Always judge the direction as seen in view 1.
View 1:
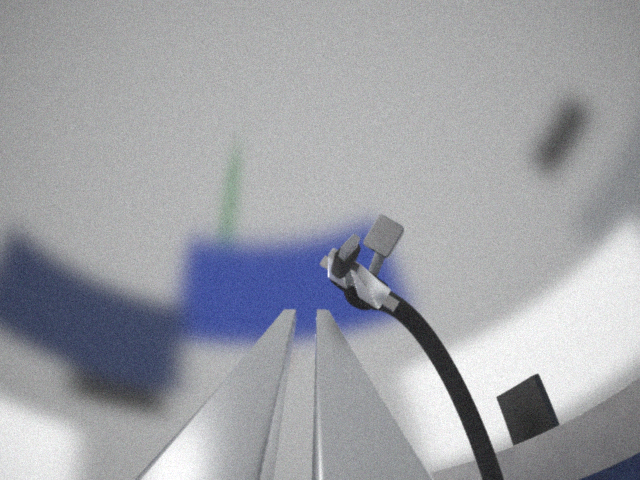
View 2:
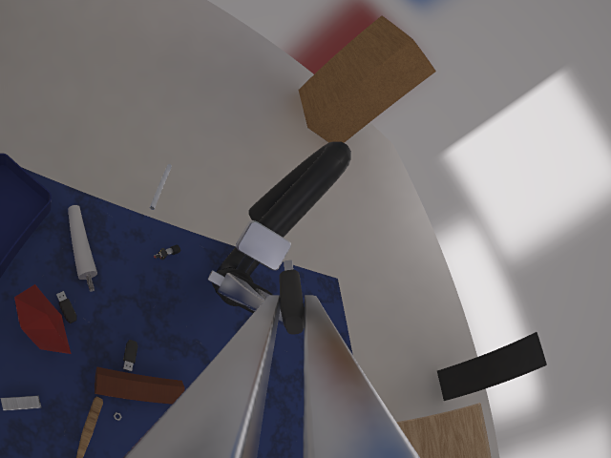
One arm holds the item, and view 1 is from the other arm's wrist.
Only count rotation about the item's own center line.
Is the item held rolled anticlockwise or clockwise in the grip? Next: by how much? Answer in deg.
5 degrees clockwise

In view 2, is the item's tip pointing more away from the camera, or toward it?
away
